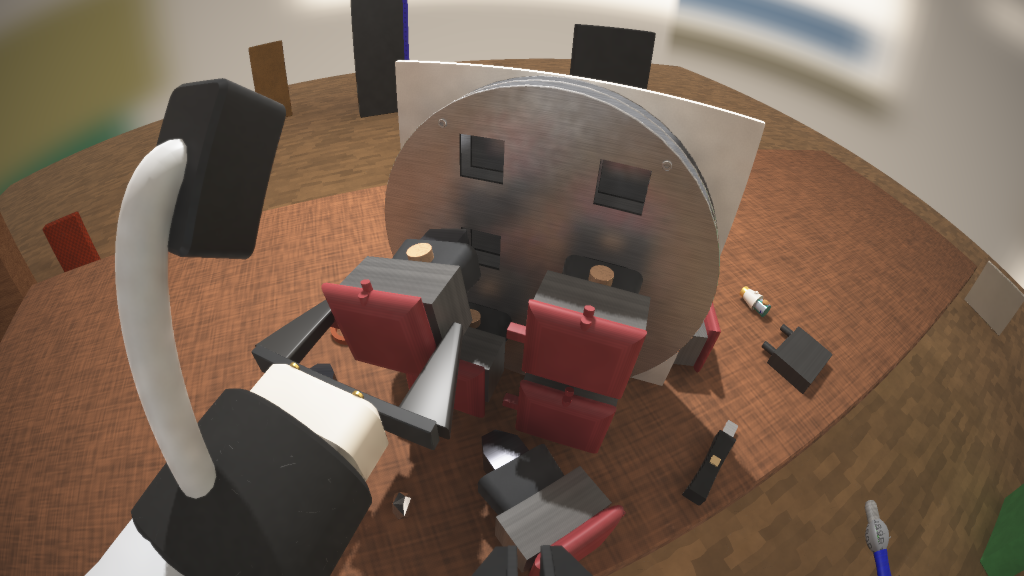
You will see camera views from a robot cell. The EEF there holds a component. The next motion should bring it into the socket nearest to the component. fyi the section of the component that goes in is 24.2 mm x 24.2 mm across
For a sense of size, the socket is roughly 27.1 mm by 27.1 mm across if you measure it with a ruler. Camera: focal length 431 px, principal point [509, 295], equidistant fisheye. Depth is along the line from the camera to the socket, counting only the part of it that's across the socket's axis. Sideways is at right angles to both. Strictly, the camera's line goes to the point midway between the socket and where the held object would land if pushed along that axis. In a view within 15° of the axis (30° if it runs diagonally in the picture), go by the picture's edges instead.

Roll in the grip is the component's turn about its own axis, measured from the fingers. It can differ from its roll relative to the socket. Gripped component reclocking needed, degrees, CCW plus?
-10°
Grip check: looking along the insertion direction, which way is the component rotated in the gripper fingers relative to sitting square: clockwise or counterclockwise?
Counterclockwise
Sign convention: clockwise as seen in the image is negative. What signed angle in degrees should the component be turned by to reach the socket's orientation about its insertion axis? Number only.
-10
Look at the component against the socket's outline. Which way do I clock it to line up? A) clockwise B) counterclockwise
A
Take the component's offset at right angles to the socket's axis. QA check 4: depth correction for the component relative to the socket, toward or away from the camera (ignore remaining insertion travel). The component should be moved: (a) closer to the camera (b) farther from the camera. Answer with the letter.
b
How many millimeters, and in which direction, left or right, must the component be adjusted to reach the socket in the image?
15 mm, right
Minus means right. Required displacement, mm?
-15 mm
